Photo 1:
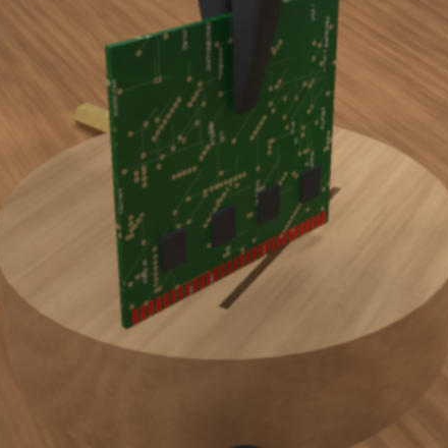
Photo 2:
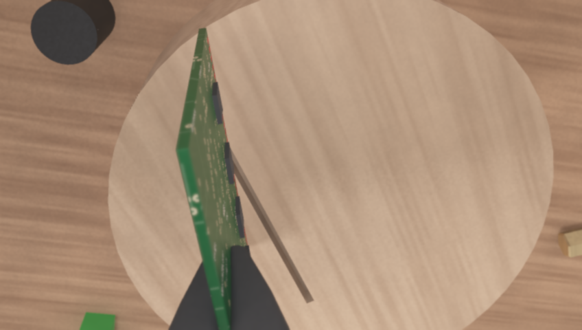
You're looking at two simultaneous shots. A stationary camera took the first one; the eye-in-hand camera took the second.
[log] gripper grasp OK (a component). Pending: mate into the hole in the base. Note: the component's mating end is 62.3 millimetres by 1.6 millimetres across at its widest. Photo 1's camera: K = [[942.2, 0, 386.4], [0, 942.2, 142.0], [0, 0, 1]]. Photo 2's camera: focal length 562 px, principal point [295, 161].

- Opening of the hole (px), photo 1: [286, 240]
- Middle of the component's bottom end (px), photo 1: [235, 269]
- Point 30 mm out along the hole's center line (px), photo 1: [290, 135]
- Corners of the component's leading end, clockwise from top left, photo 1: [126, 324], [320, 221], [325, 224], [130, 328]
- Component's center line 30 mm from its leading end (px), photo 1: [235, 151]
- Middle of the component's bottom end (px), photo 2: [227, 155]
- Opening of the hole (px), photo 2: [265, 220]
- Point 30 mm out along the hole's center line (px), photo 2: [269, 291]
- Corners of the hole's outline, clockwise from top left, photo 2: [207, 125], [216, 121], [313, 299], [306, 302]
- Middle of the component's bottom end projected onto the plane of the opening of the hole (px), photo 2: [228, 145]
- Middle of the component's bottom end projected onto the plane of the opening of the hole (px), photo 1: [235, 289]
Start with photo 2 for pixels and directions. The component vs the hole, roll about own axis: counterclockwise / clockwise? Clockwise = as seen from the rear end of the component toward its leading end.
Clockwise
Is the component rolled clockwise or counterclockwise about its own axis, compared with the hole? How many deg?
Clockwise, 17°
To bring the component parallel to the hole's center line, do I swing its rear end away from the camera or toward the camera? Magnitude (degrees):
Toward, 1°
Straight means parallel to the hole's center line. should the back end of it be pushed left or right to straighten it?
left
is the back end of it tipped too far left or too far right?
right
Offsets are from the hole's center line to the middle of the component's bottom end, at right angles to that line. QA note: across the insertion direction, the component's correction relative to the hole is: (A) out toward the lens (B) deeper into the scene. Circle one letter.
B
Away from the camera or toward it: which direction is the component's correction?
Away from the camera.
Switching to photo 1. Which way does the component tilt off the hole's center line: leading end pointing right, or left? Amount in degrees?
0°
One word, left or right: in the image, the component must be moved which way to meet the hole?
right
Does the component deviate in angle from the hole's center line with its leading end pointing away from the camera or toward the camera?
Toward
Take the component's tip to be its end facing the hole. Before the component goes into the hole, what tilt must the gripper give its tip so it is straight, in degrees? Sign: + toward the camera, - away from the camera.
-2°
